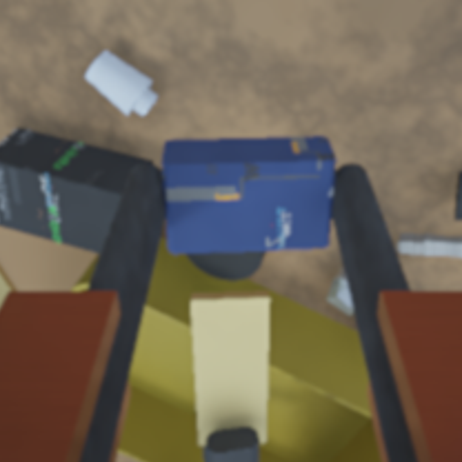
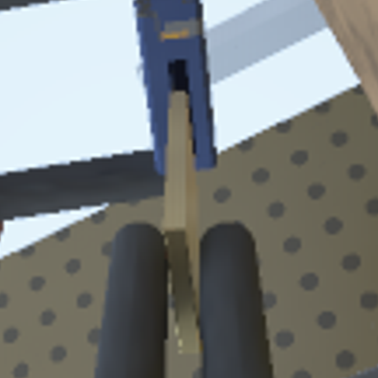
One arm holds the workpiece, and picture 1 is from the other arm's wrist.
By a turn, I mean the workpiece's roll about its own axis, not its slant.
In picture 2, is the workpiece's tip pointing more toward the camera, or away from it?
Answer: Away

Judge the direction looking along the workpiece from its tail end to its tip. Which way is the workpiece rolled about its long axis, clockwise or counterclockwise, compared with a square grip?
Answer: Counterclockwise
